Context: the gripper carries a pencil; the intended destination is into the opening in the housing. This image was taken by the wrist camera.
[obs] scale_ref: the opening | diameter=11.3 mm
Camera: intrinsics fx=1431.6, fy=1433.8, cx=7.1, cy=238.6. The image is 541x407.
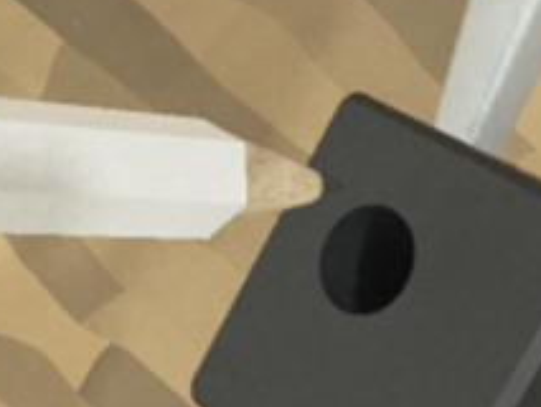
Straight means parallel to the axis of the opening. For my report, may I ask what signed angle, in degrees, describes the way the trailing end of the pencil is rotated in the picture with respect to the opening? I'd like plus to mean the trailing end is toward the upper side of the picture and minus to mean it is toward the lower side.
-11°

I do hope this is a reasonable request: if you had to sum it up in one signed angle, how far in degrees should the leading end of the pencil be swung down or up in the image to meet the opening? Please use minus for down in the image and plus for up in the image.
-11°

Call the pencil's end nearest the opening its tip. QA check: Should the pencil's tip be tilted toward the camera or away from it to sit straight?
The tip should be tilted 4° toward the camera.

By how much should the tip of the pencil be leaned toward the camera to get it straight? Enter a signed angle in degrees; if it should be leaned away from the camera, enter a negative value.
4°

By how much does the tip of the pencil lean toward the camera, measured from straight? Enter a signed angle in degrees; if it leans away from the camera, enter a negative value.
-4°

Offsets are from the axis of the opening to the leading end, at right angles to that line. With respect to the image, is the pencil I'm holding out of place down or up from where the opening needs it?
up

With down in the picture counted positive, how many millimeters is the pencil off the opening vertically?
-5.6 mm

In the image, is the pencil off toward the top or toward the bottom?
Top
